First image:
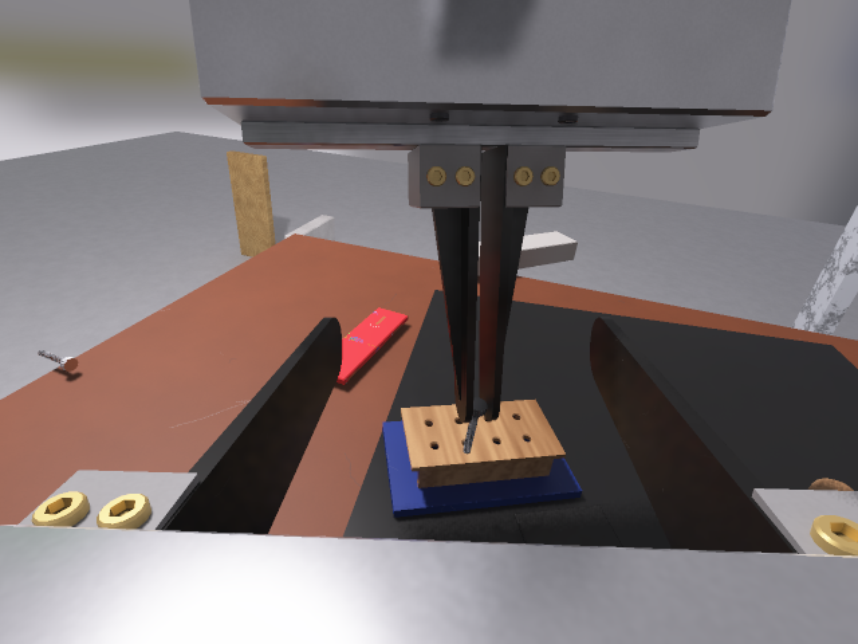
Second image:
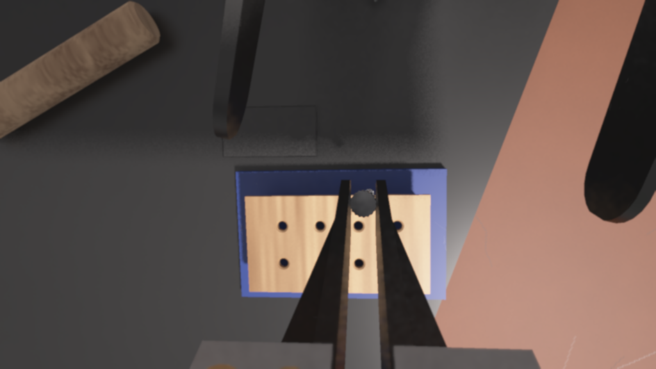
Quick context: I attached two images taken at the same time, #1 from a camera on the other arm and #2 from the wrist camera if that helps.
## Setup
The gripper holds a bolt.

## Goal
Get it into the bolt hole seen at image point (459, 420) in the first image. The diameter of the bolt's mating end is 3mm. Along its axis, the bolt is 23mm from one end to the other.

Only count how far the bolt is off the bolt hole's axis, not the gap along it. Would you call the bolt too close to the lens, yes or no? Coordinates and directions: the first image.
Yes
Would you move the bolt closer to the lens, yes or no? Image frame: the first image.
No
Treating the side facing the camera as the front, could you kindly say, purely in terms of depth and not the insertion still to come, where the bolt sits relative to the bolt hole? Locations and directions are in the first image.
In front of it
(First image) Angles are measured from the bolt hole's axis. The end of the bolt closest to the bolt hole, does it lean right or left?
It leans left.
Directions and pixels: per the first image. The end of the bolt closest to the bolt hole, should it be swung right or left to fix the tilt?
It should be swung right.
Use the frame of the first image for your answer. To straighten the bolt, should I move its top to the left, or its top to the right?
Top to the left
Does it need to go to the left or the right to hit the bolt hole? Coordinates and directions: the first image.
left
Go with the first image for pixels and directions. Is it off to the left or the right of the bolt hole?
right
